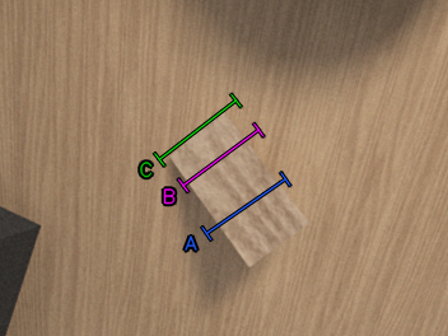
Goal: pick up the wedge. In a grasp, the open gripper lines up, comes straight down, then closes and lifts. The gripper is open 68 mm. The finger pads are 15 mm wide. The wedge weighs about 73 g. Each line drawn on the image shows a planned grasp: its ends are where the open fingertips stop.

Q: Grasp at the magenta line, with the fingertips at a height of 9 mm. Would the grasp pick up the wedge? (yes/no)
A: yes
